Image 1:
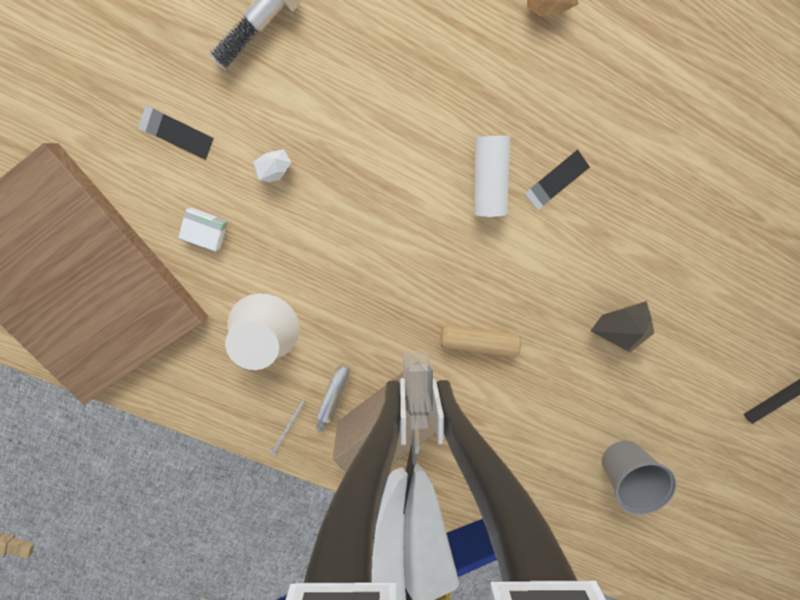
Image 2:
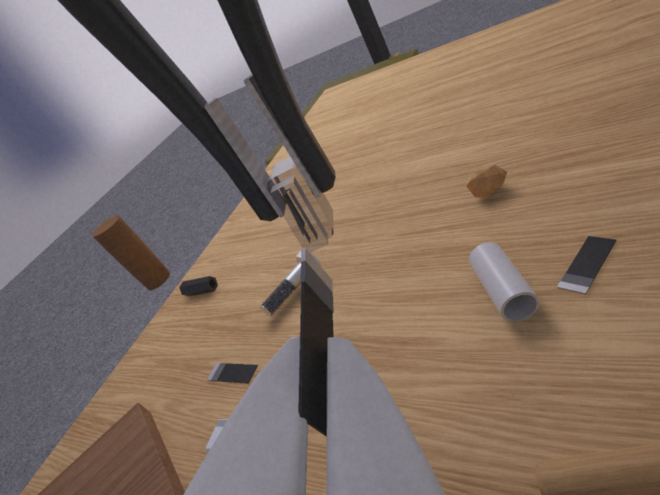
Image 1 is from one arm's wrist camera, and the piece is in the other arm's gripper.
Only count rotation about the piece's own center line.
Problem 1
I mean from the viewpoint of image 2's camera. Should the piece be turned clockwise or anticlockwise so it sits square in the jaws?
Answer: clockwise
